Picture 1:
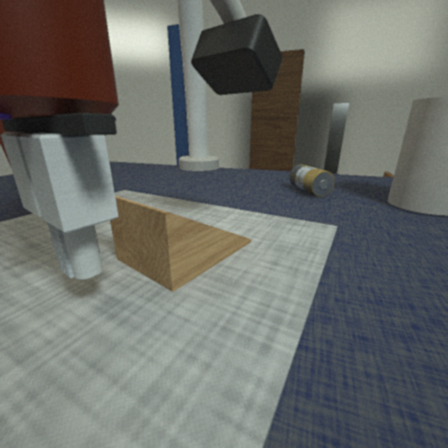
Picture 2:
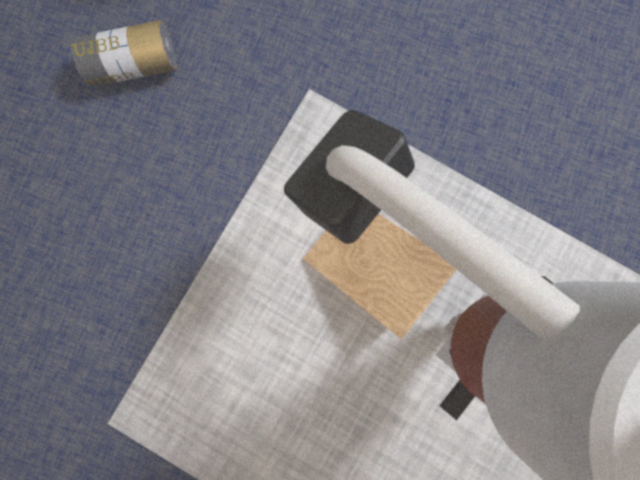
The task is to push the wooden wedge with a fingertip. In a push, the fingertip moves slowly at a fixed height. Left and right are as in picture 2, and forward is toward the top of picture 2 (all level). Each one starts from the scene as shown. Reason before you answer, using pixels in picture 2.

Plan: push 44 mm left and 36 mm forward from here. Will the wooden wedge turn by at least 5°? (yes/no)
Center of mass: [386, 273]
Path: [457, 329] to [390, 275]
The line of the push goes through the center of mass.
That leaves almost no lever to turn it.
Answer: no

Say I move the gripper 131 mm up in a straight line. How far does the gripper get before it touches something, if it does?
Path of the gripper's tip: [457, 329] to [577, 378]
Height above the table: 20 mm to 151 mm
Nothing is in the way.
Answer: All the way

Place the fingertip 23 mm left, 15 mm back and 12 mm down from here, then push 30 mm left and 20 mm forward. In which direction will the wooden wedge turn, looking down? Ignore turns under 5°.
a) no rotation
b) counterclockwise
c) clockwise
Center of mass: [386, 273]
Path: [418, 348] to [374, 319]
Looking along the push, its line passes 31 mm left of the center of mass.
Pushing on the left turns it clockwise.
Answer: c

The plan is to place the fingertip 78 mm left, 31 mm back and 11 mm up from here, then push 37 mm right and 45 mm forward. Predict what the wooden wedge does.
Center of mass: [386, 273]
Path: [342, 381] to [399, 310]
Looking along the push, its line passes 20 mm right of the center of mass.
Pushing on the right turns it counterclockwise.
Answer: It slides, and turns counterclockwise by about 30° (seen from above).
